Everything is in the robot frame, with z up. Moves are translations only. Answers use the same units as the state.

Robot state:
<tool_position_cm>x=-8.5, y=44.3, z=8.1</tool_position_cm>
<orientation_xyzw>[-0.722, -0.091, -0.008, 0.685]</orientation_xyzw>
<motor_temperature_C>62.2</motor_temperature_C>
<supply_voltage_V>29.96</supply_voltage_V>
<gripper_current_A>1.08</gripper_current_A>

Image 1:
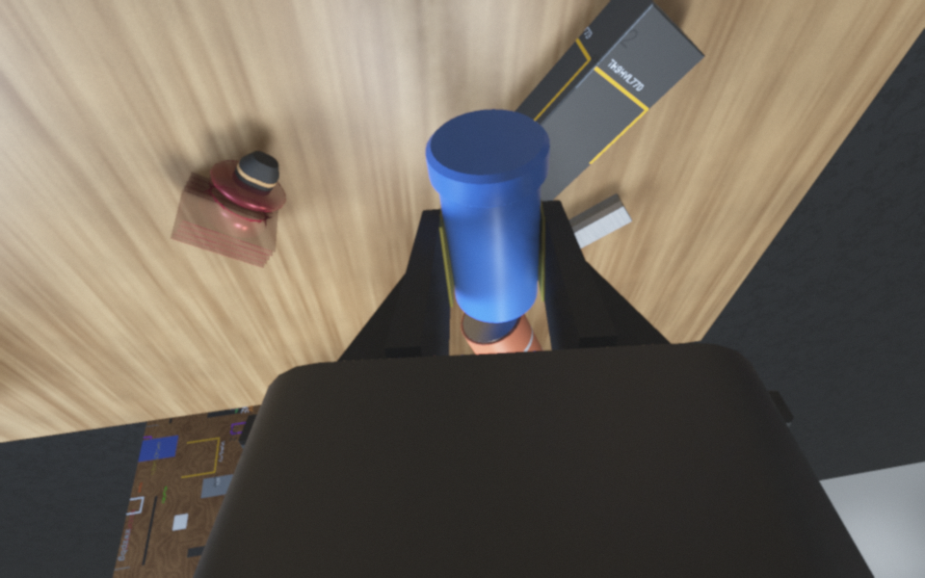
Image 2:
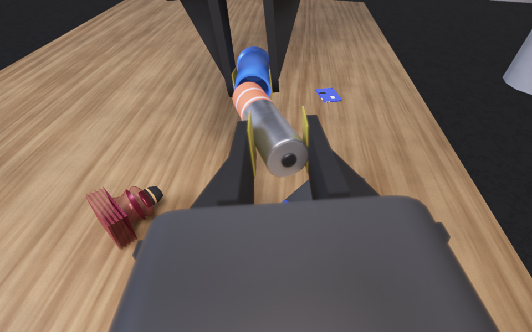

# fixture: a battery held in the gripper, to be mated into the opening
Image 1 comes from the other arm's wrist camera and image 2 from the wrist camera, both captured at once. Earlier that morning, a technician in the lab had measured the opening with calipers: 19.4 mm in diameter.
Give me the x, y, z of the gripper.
x=-8.5, y=44.3, z=8.1
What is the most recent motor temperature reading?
62.2 C
